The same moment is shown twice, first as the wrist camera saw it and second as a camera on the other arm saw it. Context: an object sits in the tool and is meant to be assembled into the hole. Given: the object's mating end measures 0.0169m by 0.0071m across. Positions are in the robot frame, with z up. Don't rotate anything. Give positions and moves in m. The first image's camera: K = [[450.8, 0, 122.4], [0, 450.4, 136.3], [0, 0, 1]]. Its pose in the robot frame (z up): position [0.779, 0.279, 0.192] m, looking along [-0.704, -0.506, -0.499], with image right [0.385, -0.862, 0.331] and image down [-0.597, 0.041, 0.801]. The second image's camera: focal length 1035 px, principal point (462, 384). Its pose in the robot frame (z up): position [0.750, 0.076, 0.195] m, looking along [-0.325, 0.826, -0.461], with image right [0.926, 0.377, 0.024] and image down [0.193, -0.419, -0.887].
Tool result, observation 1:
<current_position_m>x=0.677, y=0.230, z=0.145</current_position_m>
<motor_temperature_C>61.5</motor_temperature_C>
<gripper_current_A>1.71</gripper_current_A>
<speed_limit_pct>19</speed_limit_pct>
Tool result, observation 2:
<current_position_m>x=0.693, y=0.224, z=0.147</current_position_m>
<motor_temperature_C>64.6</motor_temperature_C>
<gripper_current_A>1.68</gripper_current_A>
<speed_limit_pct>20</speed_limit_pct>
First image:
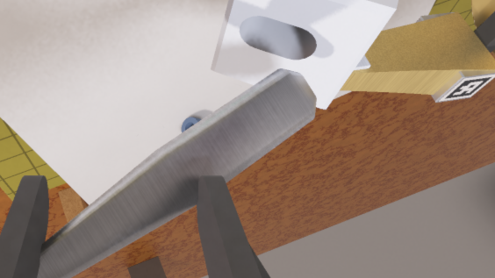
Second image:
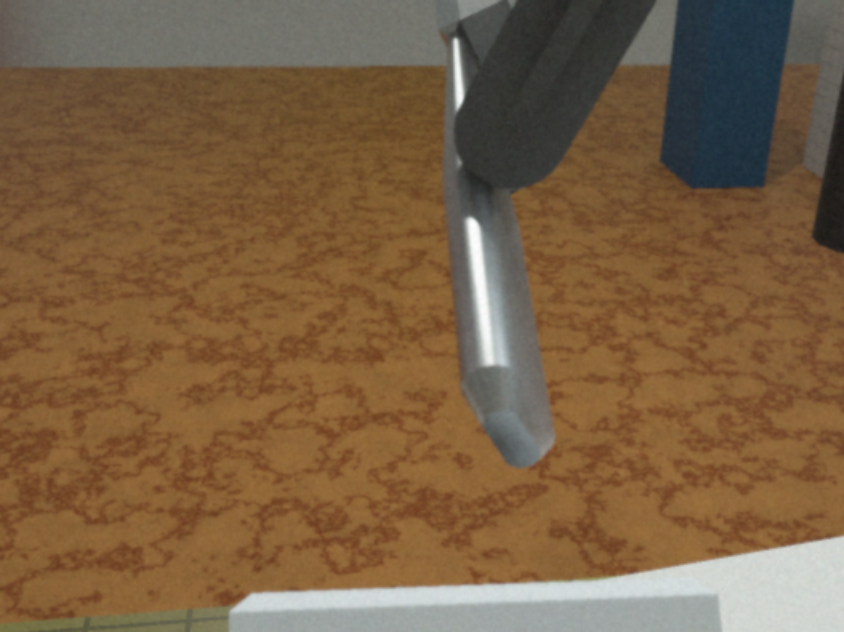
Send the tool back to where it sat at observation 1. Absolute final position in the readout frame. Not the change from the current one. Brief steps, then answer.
Now at x=0.693, y=0.224, z=0.147
Move by x=-0.016, y=0.006, z=-0.002
x: 0.693 - 0.016 = 0.677
y: 0.224 + 0.006 = 0.230
z: 0.147 - 0.002 = 0.145
Answer: x=0.677, y=0.230, z=0.145
